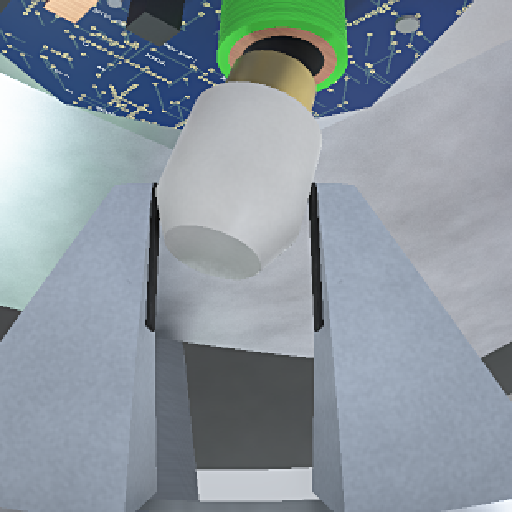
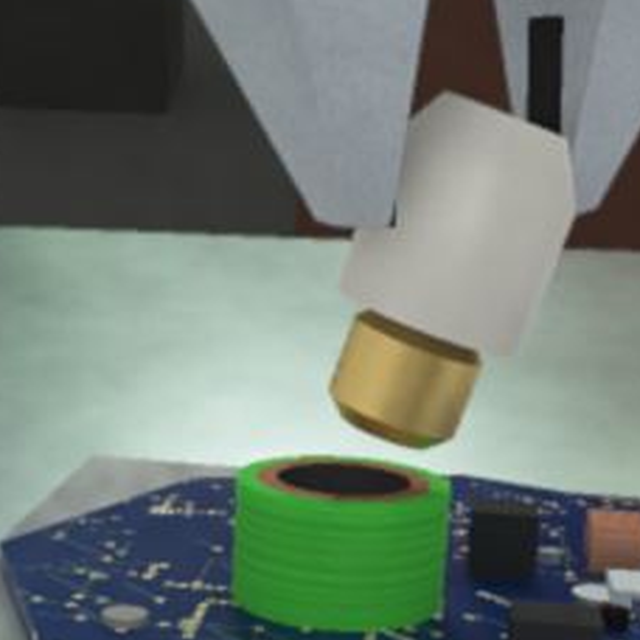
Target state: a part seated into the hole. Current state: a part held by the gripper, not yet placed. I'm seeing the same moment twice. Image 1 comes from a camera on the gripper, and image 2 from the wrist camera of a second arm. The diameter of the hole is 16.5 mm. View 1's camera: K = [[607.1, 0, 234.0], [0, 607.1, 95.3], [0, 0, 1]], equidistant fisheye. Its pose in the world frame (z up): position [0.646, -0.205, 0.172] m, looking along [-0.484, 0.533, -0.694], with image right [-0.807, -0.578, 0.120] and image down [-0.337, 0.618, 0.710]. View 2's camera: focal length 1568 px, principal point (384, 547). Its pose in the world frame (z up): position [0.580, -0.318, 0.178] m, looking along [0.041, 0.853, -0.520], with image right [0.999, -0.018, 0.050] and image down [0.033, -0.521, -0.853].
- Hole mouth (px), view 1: (282, 61)
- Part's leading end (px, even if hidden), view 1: (276, 74)
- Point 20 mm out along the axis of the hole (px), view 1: (280, 151)
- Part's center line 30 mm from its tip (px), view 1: (228, 207)
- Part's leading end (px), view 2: (384, 431)
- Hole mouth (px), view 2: (344, 479)
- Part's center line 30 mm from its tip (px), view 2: (477, 188)
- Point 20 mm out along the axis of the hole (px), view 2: (354, 314)
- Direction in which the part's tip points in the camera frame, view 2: [-0.35, 0.90, 0.26]
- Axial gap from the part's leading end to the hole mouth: 7 mm
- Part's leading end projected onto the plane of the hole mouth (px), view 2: (380, 488)
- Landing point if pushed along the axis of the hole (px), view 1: (276, 44)

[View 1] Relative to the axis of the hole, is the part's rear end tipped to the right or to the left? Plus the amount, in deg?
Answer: Left, 13 degrees

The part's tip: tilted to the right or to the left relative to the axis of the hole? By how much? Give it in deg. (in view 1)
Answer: Right, 13 degrees

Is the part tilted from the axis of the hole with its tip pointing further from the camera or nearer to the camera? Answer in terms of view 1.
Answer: Further

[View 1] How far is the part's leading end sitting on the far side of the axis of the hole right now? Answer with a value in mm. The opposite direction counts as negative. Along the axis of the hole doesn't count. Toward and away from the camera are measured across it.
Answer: -5

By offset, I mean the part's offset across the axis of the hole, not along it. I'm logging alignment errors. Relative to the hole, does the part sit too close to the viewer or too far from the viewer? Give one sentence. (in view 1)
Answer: It sits too close to the viewer.

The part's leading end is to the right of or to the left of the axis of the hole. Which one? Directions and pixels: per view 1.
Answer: Left

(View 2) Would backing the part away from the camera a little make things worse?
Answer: No
